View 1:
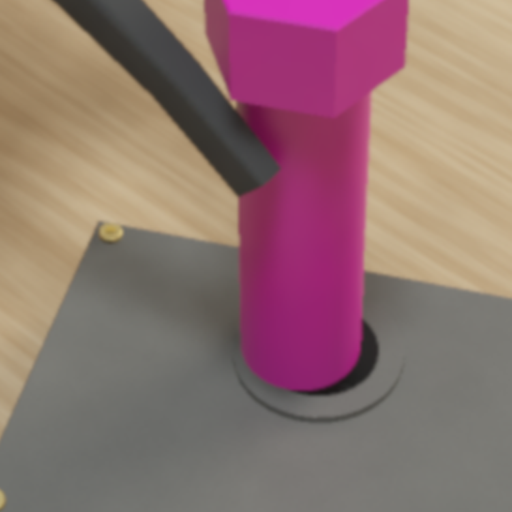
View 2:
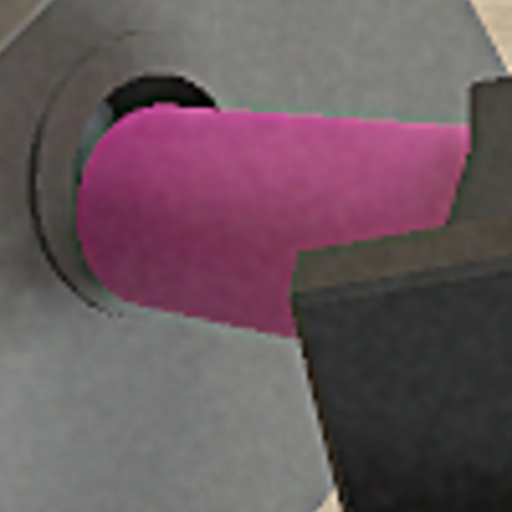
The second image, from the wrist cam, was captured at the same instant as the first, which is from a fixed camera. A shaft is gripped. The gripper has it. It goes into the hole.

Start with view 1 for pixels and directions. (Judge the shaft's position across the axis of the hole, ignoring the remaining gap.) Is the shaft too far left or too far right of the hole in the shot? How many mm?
Left, 5 mm

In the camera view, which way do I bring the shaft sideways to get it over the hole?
To the right
